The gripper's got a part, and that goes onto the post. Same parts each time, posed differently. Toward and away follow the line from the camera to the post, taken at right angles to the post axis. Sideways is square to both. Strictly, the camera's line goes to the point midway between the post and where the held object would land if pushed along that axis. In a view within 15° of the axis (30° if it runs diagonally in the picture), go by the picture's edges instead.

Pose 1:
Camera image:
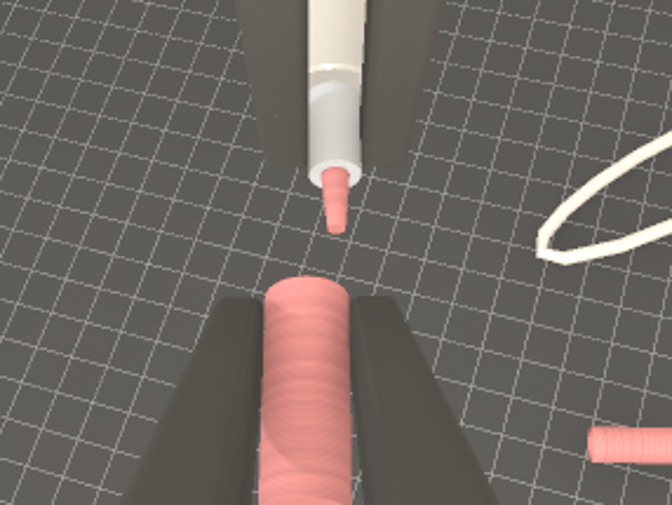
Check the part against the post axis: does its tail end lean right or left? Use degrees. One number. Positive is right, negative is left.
-1.1
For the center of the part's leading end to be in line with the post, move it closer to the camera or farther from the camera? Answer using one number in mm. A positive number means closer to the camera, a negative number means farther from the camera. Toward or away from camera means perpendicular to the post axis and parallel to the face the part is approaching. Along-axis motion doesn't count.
2.7
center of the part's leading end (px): [306, 297]
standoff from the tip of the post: 10.2 mm

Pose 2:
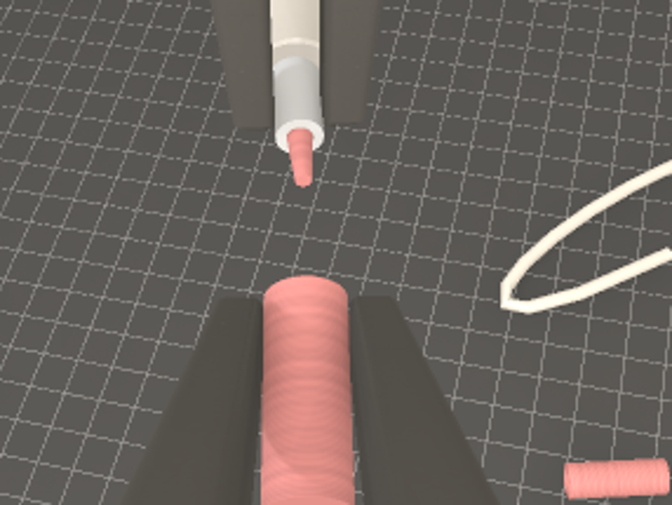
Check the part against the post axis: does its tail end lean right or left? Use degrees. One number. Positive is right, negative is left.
-3.4
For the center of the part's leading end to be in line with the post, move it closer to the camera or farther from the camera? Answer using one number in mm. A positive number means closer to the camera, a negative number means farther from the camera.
-0.8
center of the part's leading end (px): [305, 297]
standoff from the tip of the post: 24.0 mm

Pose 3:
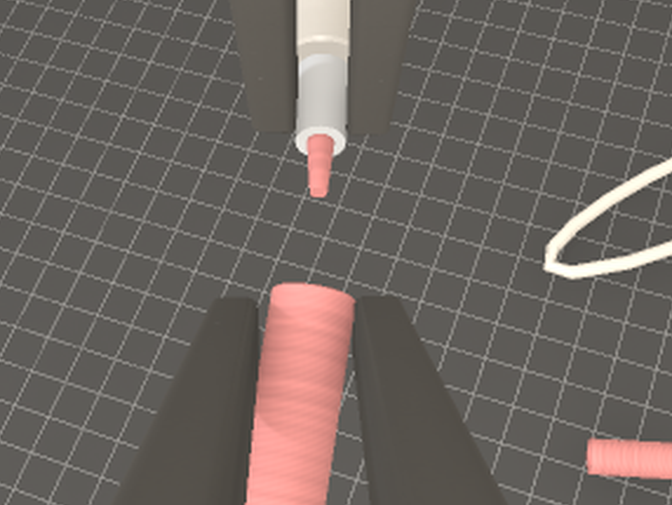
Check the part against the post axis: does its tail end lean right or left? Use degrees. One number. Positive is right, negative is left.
-6.5
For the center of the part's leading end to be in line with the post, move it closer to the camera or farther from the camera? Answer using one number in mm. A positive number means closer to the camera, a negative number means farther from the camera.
-0.4
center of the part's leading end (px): [314, 294]
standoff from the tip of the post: 18.7 mm

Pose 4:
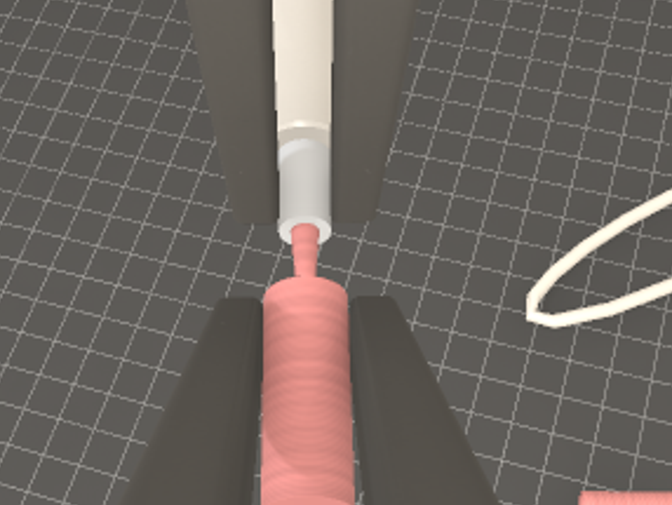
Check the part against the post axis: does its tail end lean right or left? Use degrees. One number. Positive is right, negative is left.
0.0
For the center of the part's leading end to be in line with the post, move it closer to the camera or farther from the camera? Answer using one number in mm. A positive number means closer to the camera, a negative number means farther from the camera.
0.0
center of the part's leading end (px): [305, 297]
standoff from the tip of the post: 2.2 mm

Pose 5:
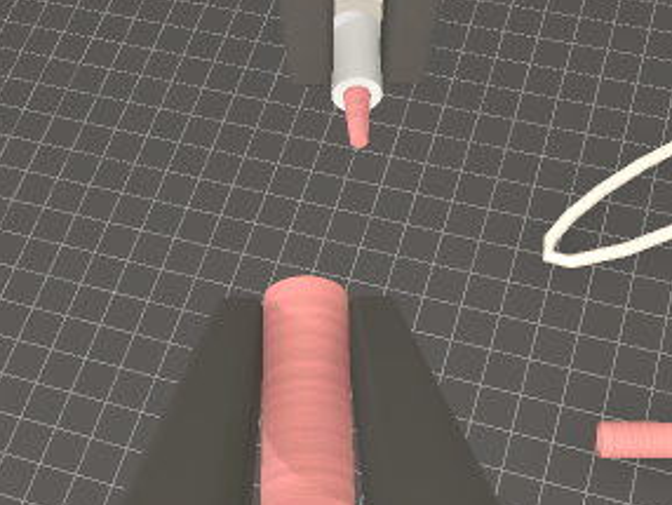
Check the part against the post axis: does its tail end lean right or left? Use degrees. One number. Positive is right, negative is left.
0.0
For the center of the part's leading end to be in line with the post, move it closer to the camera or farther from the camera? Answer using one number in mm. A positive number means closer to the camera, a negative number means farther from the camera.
3.9
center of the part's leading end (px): [305, 297]
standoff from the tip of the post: 26.3 mm

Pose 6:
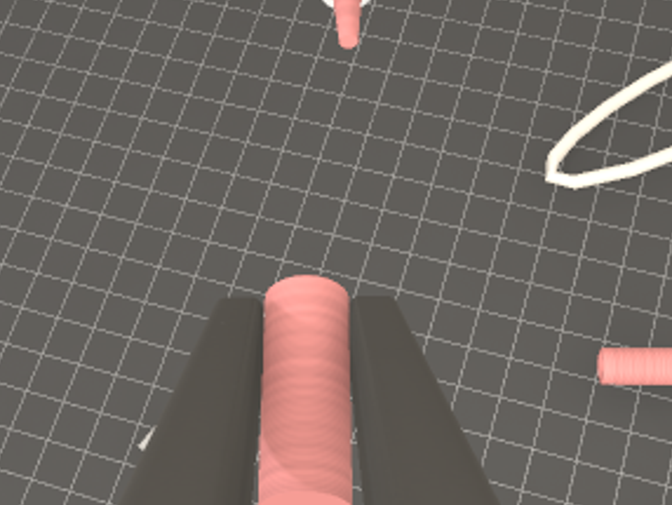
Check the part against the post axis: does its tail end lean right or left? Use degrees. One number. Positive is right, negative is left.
-0.7
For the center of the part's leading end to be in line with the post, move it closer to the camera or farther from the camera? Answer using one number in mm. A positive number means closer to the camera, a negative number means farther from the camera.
20.7
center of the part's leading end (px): [306, 298]
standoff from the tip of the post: 30.6 mm

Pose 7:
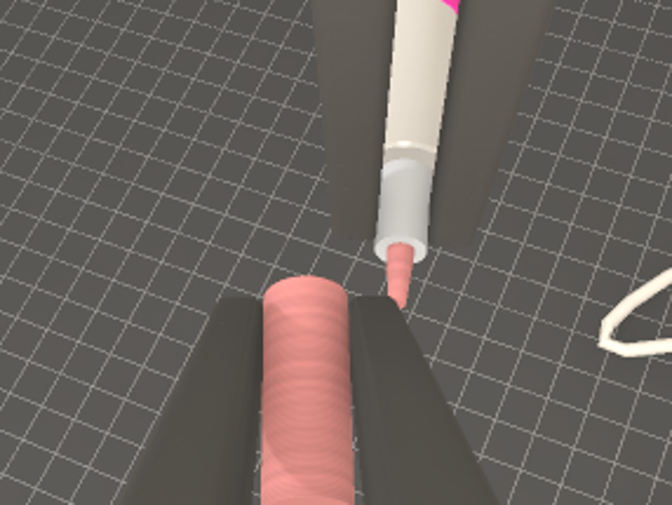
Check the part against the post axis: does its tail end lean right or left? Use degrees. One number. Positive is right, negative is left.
6.3
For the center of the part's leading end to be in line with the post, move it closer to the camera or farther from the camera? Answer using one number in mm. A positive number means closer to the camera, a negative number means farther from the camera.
-3.1
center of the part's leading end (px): [305, 297]
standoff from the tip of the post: 2.3 mm

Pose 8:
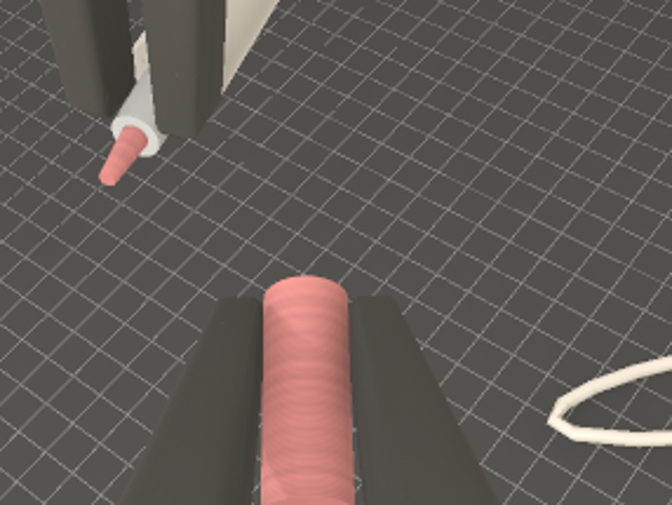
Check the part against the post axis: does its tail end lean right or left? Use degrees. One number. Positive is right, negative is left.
21.0
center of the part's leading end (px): [305, 297]
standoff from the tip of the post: 4.3 mm
